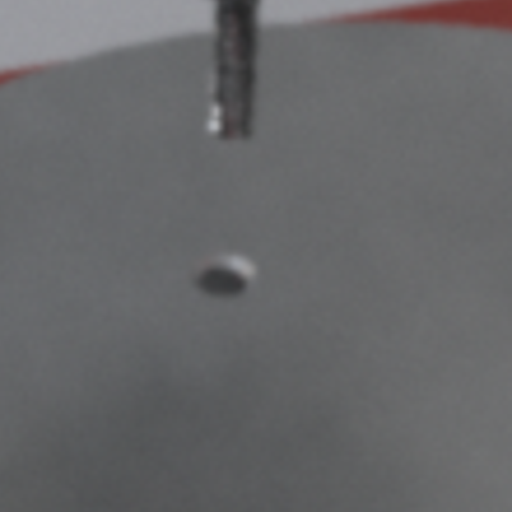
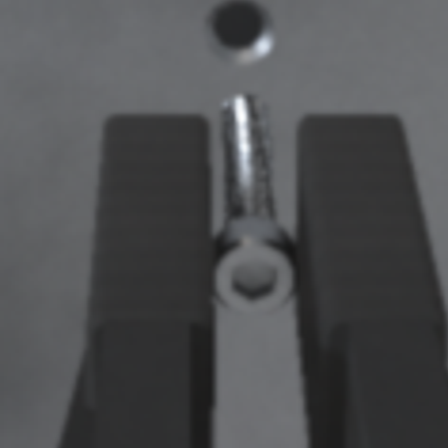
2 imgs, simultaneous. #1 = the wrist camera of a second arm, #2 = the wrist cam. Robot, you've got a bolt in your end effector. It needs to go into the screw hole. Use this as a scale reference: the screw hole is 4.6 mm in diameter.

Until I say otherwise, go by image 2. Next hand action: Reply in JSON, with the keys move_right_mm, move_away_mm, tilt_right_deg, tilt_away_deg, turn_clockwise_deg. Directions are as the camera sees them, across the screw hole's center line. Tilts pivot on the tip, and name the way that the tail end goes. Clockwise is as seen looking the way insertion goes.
{"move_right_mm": -0.1, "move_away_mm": -0.1, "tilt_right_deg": 0, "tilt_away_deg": 0, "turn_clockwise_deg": 0}
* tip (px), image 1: (231, 132)
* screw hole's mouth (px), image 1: (222, 275)
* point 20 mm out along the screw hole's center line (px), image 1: (232, 92)
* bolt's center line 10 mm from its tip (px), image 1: (235, 37)
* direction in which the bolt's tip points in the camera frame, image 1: [-0.03, 0.92, 0.39]
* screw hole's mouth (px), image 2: (239, 31)
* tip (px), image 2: (245, 114)
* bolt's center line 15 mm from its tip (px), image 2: (250, 207)
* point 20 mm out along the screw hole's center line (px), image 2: (245, 138)
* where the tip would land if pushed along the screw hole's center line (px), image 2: (240, 31)
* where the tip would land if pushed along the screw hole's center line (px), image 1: (224, 275)
